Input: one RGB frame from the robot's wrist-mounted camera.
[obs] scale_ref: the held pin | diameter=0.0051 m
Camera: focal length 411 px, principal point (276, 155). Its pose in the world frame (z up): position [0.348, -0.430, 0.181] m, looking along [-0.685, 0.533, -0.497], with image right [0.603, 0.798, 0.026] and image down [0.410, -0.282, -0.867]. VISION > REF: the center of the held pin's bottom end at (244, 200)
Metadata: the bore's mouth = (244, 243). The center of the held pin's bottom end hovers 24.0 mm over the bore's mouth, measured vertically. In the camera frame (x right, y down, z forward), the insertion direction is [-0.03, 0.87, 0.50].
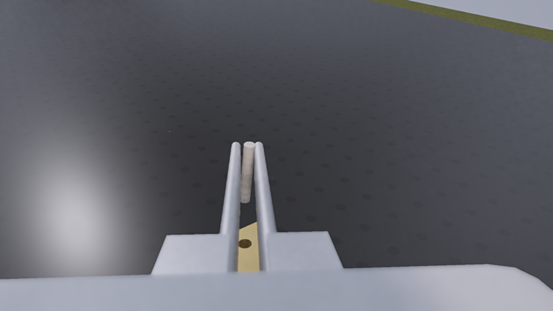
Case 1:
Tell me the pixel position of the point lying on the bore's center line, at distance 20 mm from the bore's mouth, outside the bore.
(244, 210)

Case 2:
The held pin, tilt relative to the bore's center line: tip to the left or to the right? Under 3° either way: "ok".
left

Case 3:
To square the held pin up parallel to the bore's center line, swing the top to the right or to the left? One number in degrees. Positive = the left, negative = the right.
5.5

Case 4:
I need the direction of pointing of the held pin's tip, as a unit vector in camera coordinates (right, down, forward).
[-0.12, 0.89, 0.45]

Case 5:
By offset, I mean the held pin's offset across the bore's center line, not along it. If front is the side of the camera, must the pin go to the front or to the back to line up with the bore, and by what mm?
To the front, 2.5 mm.

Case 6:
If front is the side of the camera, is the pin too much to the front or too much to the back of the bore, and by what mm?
Too much to the back, 2.5 mm.

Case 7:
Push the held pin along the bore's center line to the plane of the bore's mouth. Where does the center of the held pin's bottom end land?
(244, 240)

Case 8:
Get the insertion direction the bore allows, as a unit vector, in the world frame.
[0.00, 0.00, -1.00]

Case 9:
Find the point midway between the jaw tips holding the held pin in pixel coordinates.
(247, 163)

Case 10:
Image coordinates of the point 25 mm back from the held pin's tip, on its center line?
(248, 152)

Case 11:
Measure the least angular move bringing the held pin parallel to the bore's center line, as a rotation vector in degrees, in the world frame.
[6, -1, 0]

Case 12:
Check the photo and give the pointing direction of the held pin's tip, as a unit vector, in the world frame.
[-0.01, -0.10, -0.99]

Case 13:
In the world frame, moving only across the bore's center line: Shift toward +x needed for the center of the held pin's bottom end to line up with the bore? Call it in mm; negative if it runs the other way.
2.1
